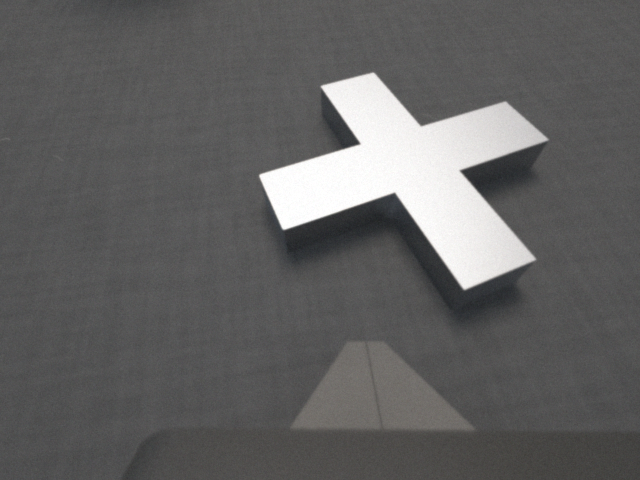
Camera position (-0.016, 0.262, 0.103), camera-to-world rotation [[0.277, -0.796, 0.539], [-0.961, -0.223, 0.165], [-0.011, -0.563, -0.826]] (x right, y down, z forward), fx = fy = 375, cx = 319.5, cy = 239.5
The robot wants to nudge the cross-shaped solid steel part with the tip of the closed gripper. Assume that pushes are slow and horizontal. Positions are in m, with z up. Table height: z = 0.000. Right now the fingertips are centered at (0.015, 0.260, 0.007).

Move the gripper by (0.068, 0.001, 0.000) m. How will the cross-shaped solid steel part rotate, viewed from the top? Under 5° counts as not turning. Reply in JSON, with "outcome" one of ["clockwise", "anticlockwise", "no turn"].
{"outcome": "no turn"}
